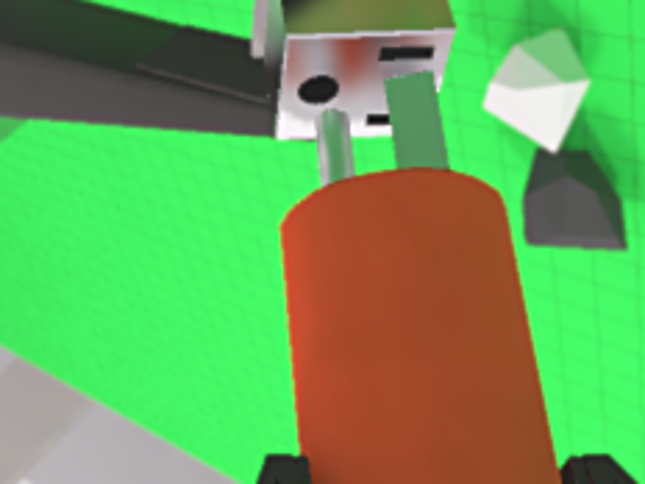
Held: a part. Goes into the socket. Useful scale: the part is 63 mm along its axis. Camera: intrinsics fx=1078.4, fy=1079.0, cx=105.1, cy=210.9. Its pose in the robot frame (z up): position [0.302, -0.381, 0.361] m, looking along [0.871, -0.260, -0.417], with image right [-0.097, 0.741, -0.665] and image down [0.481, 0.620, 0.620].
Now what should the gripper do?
Tilt the part's rear end 4° to the right and 10° nearer to the camera, pivoting on its leading end. Twist it 16° clockwise, as seen from its rear end. Move the part 1.1 mm to the left and 1.3 mm nearer to the camera. Then slide it straight in.
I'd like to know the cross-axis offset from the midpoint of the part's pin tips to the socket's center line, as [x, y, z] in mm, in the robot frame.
[-0.7, -1.3, 0.9]
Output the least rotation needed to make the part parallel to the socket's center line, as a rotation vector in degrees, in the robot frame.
[1, -8, 7]
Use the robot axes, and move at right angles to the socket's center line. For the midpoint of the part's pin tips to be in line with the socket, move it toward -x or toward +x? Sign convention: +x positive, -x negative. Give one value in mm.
-0.7
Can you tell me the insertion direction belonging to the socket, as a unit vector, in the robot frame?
[0.18, -0.64, -0.74]
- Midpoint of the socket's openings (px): [361, 88]
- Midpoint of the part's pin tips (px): [374, 108]
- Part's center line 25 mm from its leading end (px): [397, 274]
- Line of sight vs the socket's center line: 46°
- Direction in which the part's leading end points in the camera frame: [0.00, -0.88, 0.48]
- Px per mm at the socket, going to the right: 7.5
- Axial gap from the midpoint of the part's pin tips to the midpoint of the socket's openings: 3.0 mm
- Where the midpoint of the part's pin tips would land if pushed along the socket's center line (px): [370, 93]
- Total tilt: 11°
